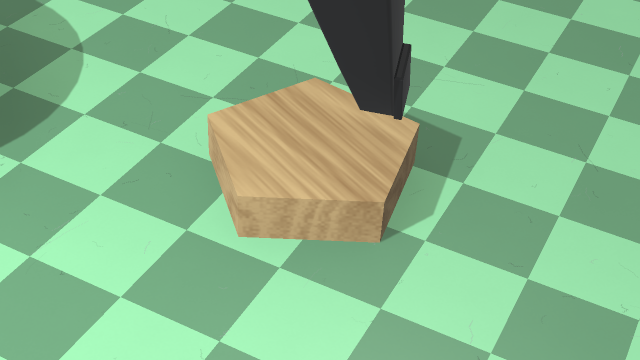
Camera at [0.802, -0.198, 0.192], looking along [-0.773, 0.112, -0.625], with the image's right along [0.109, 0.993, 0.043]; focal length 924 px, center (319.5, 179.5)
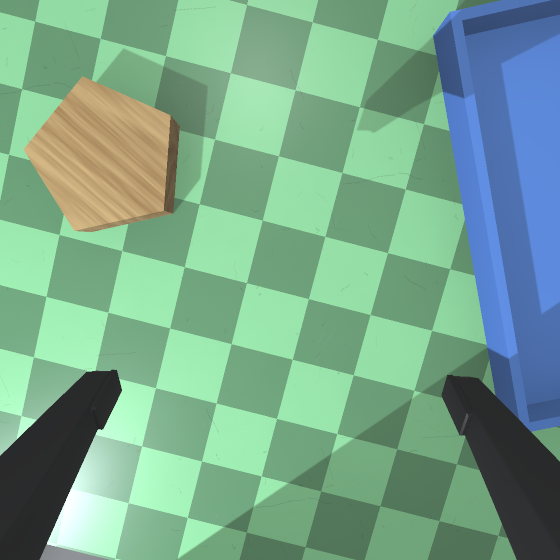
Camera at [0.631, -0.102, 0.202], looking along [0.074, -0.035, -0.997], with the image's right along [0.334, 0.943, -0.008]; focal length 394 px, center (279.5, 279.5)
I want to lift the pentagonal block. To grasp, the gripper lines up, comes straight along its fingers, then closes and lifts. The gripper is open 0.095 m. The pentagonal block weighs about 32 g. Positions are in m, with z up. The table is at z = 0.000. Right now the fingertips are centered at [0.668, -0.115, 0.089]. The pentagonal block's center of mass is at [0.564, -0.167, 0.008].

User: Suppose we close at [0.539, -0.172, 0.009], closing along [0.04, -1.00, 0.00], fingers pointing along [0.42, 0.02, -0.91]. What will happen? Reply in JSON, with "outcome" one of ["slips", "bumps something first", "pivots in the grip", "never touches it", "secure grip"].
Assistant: {"outcome": "slips"}
